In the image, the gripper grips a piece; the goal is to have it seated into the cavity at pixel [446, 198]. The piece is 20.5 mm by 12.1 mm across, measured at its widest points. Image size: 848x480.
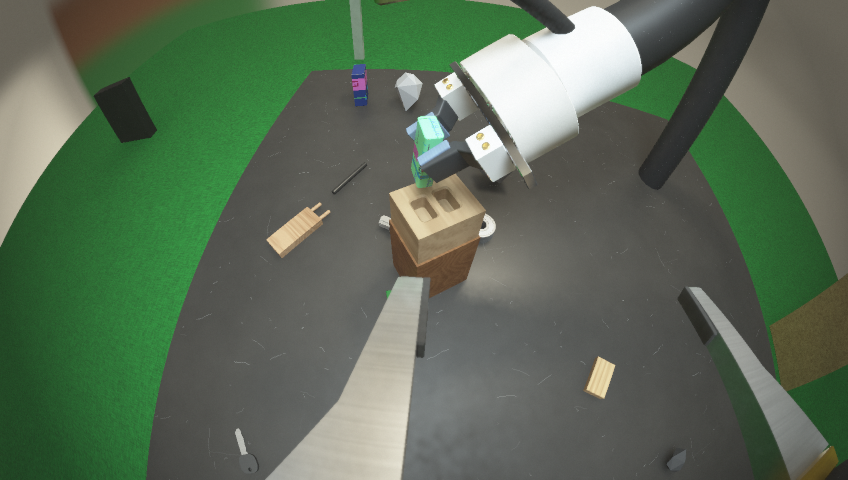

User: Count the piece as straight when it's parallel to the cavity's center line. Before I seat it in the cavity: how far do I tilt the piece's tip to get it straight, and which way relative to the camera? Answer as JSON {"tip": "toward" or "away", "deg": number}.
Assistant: {"tip": "toward", "deg": 7}
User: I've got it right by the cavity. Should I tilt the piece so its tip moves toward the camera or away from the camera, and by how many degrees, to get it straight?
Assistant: Tip toward the camera, 7°
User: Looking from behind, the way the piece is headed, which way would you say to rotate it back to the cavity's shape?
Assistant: Counterclockwise.
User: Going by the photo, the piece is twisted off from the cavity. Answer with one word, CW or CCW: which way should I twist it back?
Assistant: CCW
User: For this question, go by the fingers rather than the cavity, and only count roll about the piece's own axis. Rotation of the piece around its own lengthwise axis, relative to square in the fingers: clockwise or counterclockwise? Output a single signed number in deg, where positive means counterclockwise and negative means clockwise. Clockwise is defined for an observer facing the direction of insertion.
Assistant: -1
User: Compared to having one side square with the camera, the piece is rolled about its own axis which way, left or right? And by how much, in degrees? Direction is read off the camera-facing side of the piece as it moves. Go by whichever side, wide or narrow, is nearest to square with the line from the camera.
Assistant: right, 23°
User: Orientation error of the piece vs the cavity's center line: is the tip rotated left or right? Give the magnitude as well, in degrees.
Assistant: left, 5°
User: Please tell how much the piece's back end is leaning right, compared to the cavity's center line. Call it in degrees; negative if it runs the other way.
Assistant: 5
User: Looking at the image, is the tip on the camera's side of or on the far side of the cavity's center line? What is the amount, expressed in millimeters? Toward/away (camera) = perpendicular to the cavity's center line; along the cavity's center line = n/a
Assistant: far side, 8.6 mm
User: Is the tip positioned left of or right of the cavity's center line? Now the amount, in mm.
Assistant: left, 20.0 mm
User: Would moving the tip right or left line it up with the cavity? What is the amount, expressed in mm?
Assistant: right, 20.0 mm
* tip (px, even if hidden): (421, 176)
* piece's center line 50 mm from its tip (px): (430, 127)
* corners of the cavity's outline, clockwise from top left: (432, 192), (446, 186), (461, 205), (446, 211)
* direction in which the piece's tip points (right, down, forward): [-0.12, 0.44, 0.89]
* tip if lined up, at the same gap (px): (448, 187)
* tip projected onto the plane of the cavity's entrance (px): (421, 188)
